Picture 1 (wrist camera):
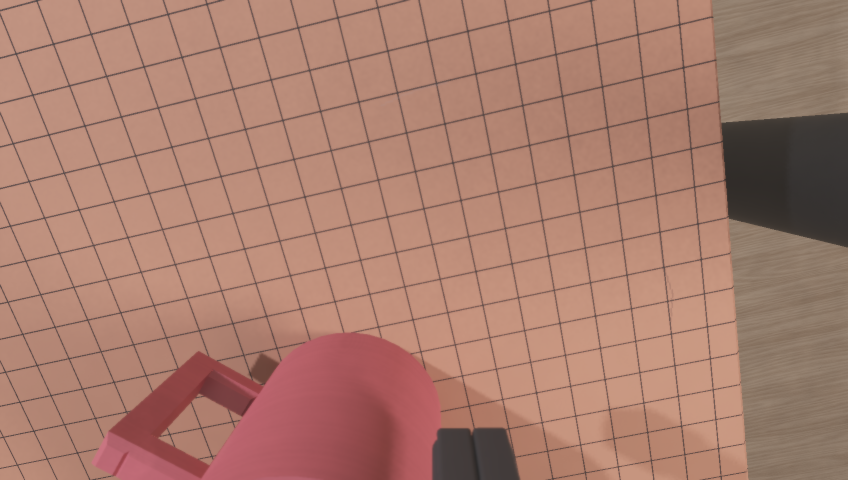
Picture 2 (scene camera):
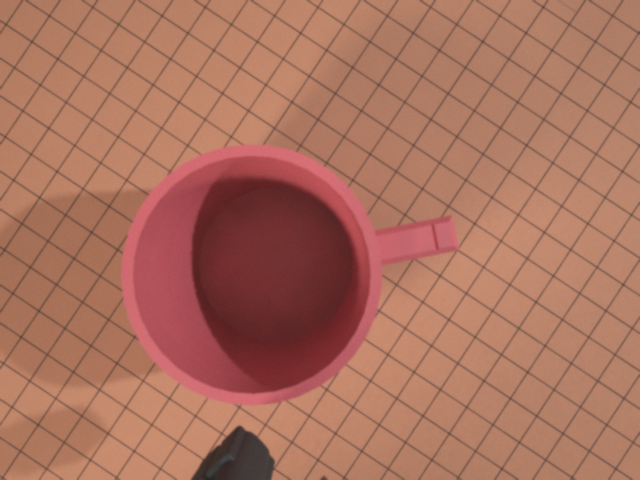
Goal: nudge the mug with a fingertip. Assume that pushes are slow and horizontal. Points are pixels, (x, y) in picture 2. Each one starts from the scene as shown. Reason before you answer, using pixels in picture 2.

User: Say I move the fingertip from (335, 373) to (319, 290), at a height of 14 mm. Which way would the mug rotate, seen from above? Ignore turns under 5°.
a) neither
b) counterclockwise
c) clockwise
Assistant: Center of mass: (283, 264)
Looking along the push, its line passes 12 mm right of the center of mass.
Pushing on the right turns it counterclockwise.
Answer: b

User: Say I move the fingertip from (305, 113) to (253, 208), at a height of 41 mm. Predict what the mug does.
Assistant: Center of mass: (283, 264)
Looking along the push, its line passes 20 mm right of the center of mass.
Pushing on the right turns it counterclockwise.
Answer: It slides, and turns counterclockwise by about 20° (seen from above).
